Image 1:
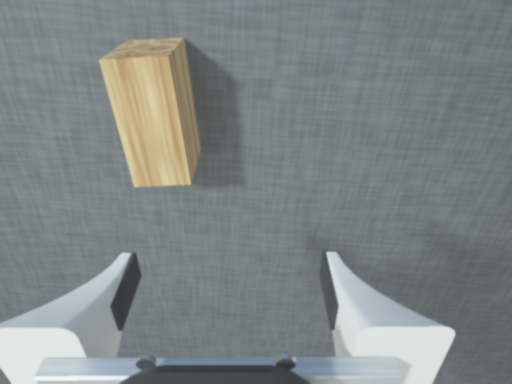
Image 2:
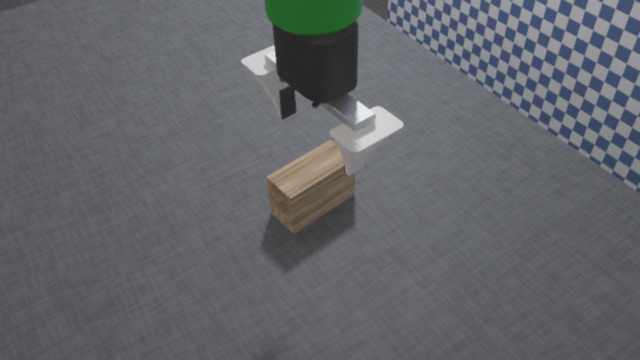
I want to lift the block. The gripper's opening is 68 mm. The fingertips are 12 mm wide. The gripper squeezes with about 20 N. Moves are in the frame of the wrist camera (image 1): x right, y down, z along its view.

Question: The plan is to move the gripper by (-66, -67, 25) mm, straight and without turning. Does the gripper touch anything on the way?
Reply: No

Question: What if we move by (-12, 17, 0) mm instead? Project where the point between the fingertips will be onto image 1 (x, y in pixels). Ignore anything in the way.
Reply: (197, 307)

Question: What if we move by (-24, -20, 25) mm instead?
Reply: (180, 208)

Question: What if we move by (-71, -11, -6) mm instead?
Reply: (31, 237)

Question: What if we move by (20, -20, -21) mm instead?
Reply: (289, 213)
